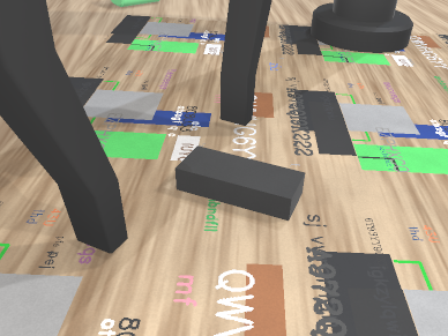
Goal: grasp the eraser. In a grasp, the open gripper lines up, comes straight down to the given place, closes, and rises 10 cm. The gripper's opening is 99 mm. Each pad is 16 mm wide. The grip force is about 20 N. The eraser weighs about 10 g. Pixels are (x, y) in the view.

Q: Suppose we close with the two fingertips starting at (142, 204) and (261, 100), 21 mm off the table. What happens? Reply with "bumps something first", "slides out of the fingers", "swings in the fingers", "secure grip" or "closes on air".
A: closes on air
